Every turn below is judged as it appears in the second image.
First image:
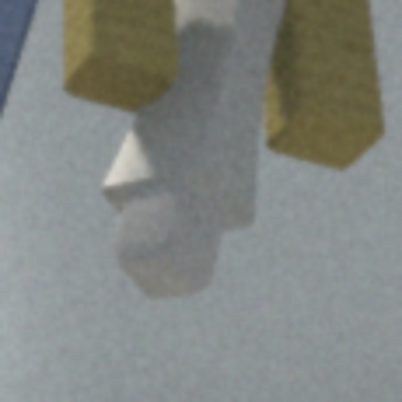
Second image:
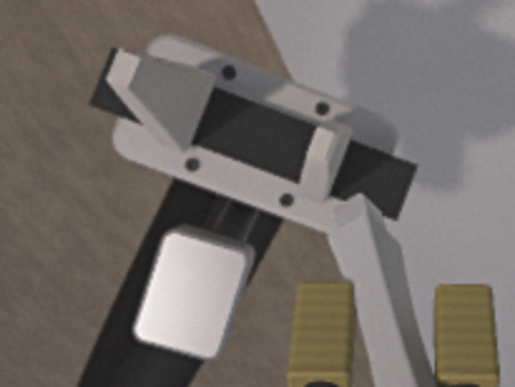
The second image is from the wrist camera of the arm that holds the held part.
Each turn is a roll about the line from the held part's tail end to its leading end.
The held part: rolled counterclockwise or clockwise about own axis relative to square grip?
counterclockwise
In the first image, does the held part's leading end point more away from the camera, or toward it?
toward
